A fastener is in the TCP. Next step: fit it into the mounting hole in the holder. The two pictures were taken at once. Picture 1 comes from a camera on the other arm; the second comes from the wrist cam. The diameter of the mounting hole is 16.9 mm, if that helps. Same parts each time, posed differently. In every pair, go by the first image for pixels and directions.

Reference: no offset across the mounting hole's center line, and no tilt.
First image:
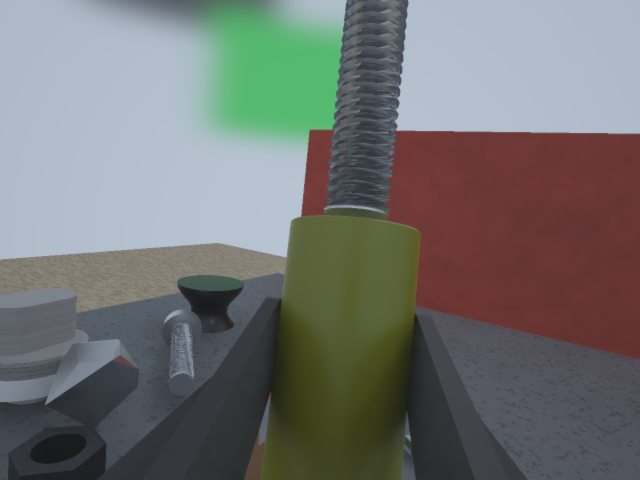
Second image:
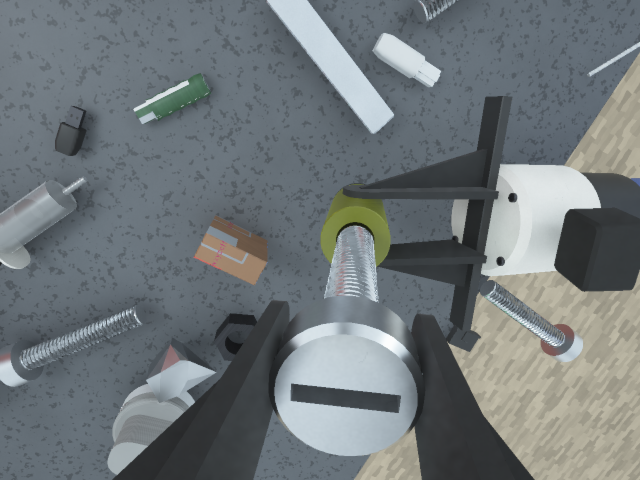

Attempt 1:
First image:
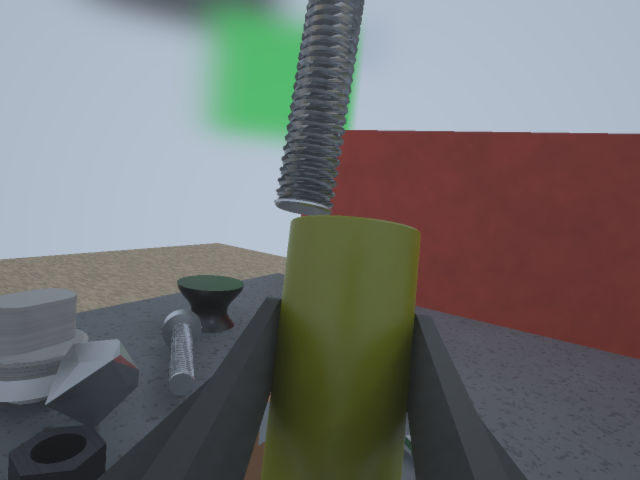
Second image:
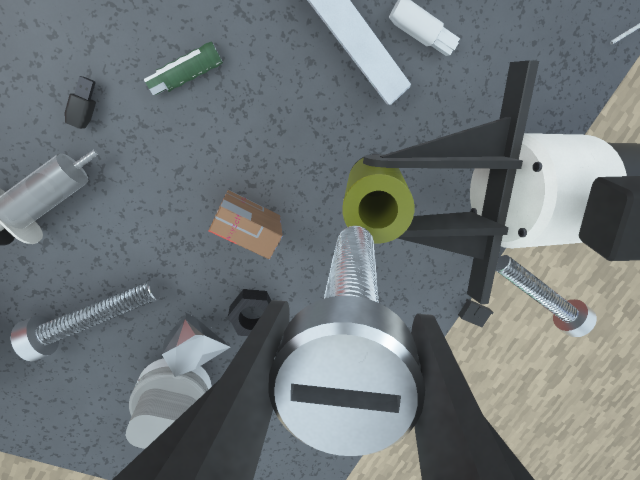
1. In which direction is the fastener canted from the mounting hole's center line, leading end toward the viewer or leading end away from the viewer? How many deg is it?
0°
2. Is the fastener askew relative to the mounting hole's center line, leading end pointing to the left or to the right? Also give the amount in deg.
3° left
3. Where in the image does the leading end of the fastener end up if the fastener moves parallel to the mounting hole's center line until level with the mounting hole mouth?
[301, 227]

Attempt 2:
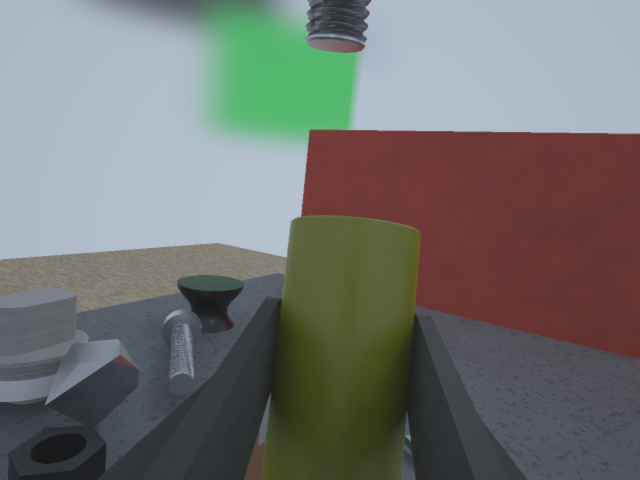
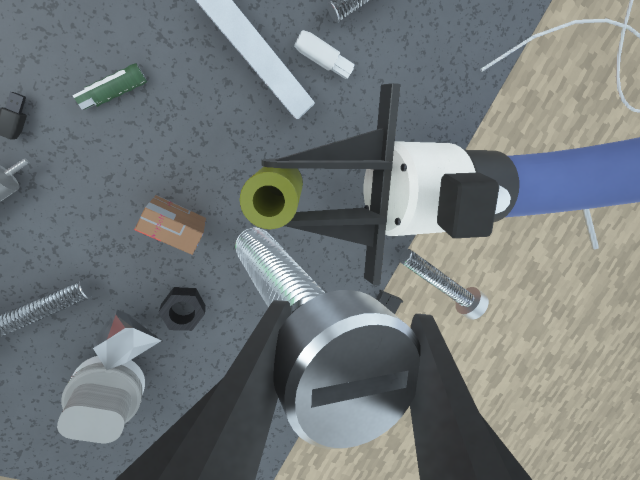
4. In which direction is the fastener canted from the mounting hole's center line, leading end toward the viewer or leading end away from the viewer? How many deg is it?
21° away
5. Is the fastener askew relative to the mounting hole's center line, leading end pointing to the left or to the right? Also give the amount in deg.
0°
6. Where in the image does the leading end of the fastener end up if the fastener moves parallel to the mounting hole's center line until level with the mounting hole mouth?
[315, 224]

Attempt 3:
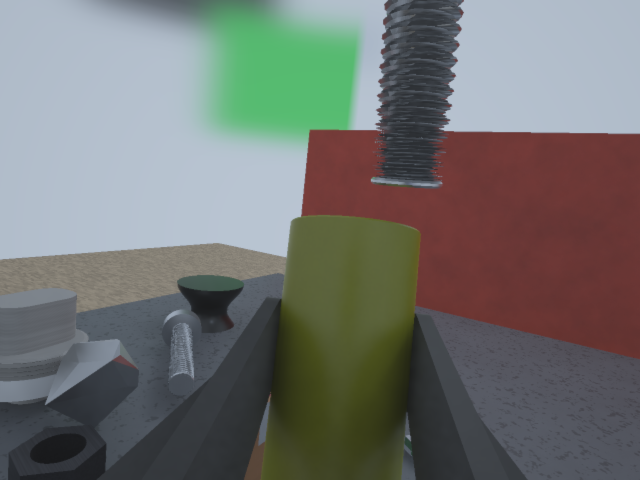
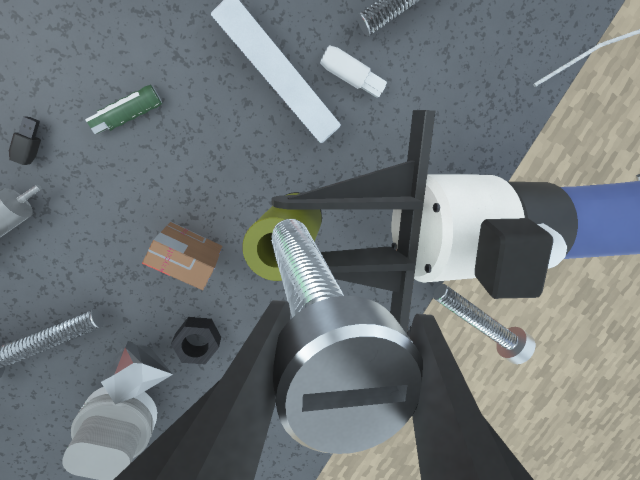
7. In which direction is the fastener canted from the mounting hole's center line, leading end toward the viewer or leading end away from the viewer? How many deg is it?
17° away
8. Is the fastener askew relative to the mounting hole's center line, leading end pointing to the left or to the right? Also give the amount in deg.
0°
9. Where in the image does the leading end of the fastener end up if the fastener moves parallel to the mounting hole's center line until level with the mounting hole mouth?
[402, 226]

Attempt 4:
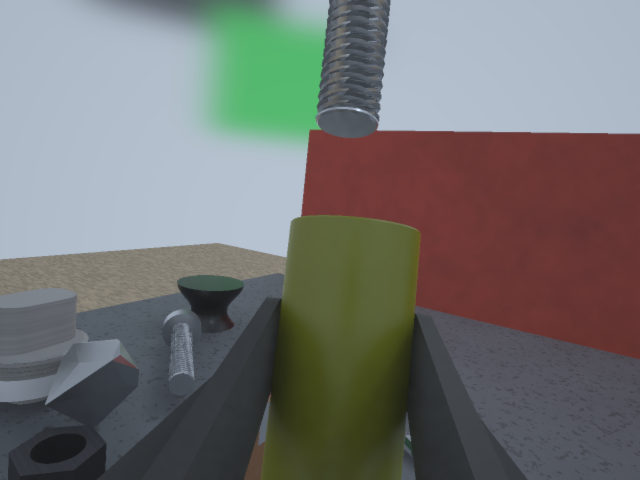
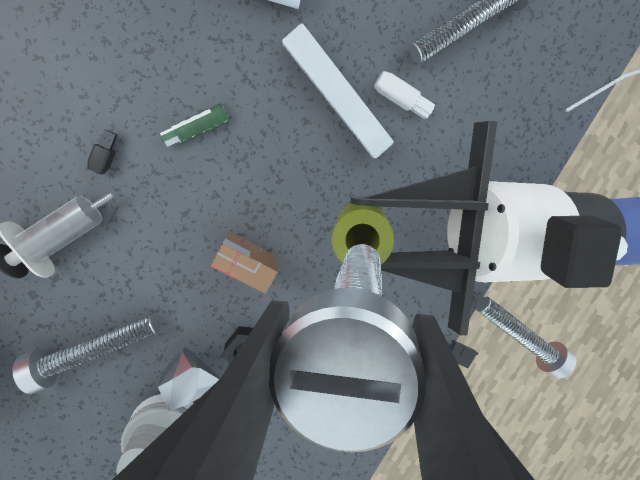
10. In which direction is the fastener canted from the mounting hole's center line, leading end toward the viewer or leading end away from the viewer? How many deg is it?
2° toward
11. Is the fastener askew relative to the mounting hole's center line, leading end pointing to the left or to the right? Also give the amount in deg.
0°
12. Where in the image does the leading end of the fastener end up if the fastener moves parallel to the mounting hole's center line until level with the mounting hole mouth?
[336, 226]

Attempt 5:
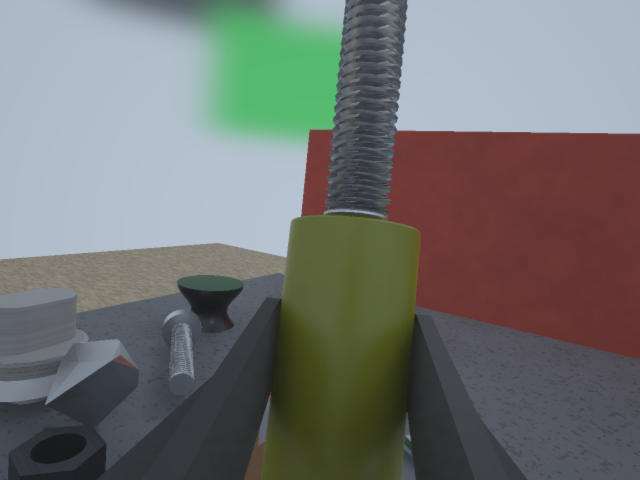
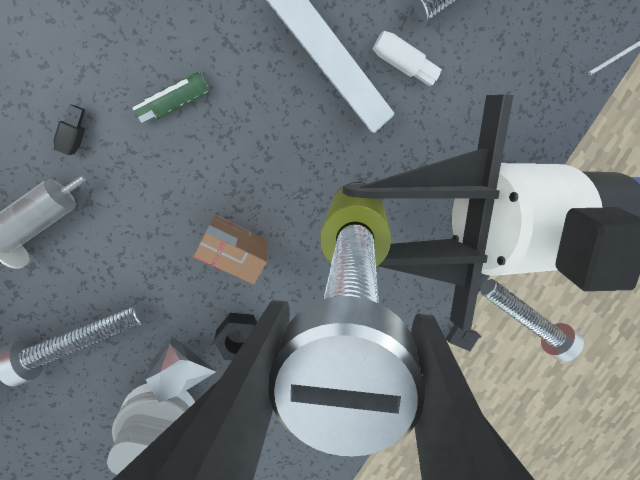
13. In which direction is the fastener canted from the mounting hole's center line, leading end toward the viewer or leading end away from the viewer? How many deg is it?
0°
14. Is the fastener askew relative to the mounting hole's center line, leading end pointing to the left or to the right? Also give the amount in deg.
0°
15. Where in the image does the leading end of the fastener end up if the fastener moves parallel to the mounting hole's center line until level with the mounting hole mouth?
[354, 227]
